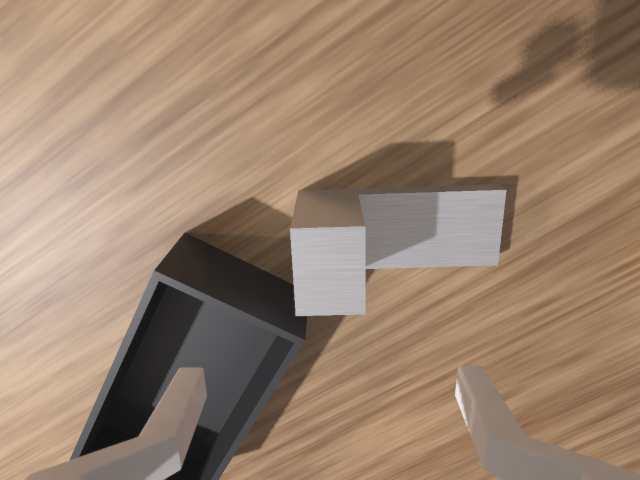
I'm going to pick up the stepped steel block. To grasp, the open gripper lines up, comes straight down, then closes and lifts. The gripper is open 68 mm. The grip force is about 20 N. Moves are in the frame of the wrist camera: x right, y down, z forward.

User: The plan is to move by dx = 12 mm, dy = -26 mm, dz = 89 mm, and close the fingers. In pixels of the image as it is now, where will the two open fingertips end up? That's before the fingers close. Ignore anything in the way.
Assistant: [278, 268] and [425, 266]

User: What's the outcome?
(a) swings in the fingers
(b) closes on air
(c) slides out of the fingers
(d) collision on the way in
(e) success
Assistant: e
